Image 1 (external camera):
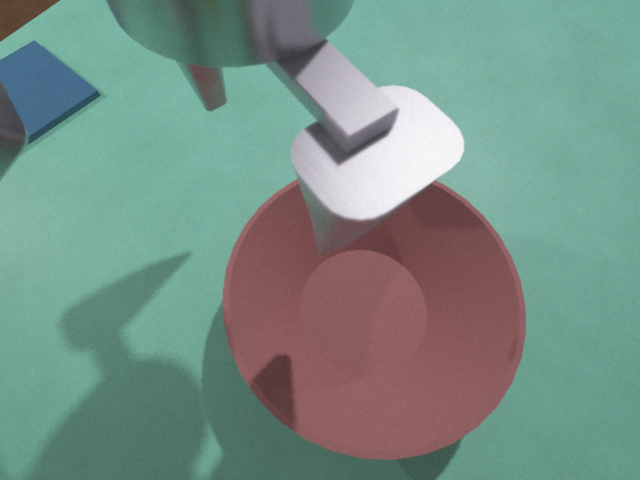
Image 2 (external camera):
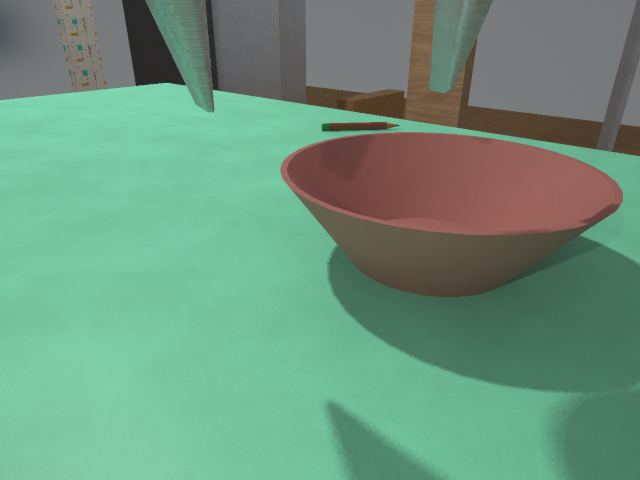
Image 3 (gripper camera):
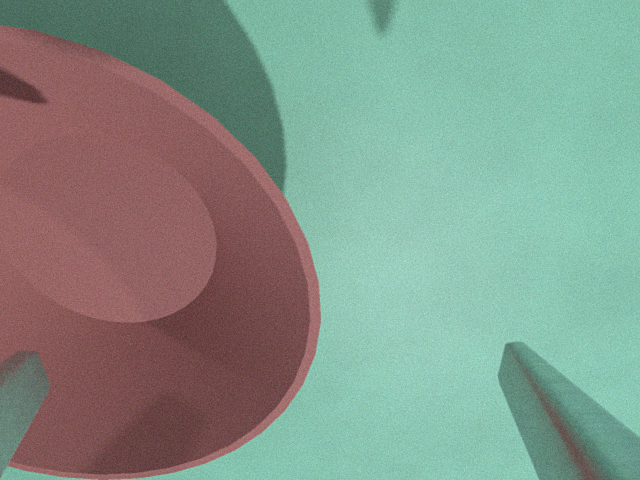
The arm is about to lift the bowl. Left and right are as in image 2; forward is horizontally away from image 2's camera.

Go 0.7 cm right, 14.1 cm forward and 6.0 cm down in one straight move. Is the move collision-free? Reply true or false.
false
